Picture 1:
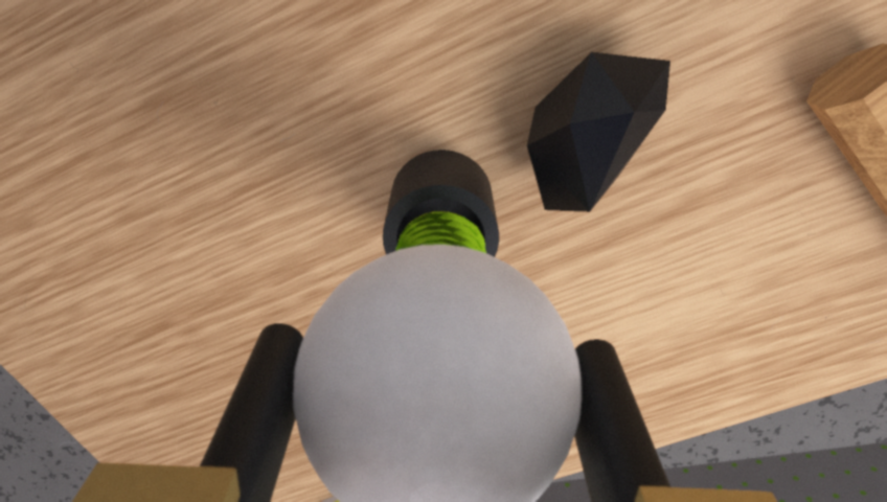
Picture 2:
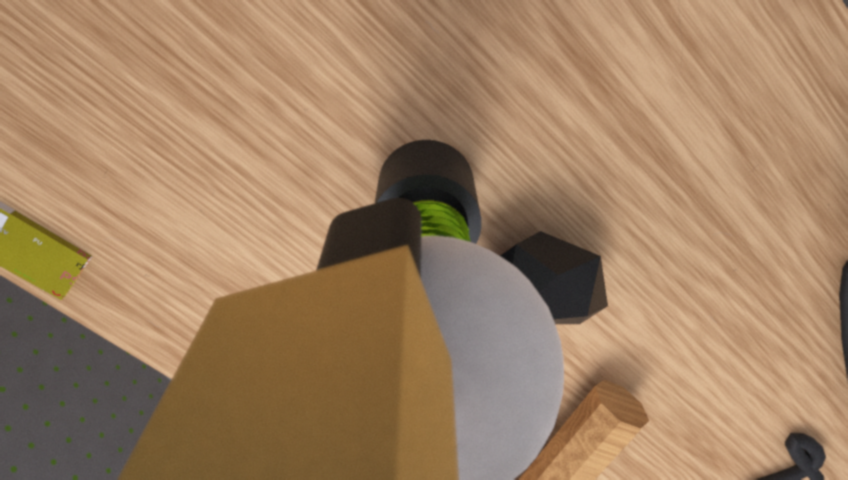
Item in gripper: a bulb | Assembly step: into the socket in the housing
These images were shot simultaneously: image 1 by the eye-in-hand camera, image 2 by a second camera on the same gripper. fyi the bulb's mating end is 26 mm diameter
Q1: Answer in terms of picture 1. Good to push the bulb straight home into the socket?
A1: Yes. It's lined up and straight, so guide it straight in.
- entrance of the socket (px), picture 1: (440,239)
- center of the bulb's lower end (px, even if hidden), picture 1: (440,249)
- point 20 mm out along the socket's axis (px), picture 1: (440,272)
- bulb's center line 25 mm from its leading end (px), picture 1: (439,295)
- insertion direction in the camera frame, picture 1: [0.00, -0.47, 0.88]
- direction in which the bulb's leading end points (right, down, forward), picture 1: [0.01, -0.47, 0.88]
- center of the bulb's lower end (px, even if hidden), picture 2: (427,235)
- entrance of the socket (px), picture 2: (426,225)
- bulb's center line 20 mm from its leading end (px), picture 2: (428,270)
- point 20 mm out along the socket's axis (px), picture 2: (427,257)
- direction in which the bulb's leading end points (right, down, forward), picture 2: [0.00, -0.49, 0.87]
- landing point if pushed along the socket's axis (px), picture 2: (427,225)
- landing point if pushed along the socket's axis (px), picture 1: (441,238)
